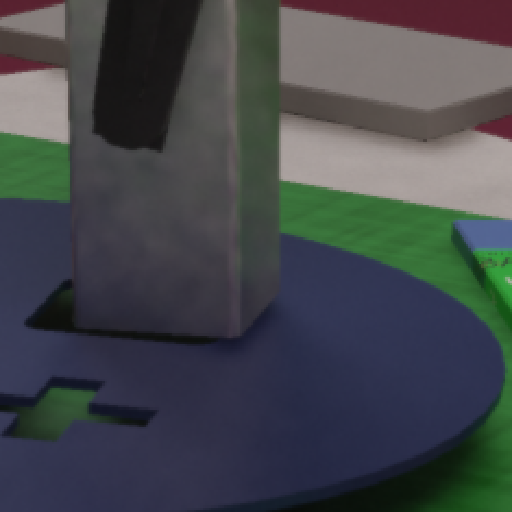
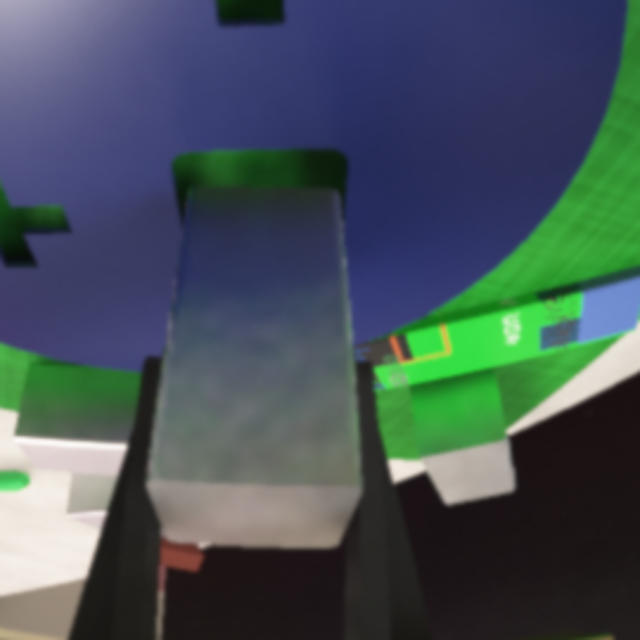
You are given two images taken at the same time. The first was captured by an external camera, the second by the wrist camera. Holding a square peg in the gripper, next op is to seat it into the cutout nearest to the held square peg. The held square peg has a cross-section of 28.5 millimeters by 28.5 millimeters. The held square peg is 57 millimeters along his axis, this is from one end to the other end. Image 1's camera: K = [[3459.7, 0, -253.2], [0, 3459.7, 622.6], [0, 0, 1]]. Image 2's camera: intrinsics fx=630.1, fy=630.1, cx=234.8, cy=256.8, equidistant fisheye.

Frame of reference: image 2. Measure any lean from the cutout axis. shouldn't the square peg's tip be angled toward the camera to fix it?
yes
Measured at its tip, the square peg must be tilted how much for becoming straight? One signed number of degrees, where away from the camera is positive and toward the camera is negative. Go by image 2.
-3°
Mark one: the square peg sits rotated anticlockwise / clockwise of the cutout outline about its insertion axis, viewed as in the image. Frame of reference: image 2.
clockwise
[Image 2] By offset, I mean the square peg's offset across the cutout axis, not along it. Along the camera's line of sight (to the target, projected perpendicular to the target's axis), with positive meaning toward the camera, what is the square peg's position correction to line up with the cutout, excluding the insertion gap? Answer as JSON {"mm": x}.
{"mm": 6.8}
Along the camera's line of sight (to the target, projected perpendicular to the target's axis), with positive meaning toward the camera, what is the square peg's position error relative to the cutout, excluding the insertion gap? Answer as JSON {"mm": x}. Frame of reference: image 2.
{"mm": -6.8}
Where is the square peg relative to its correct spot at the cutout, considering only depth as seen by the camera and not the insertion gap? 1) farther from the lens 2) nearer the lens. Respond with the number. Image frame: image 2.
1
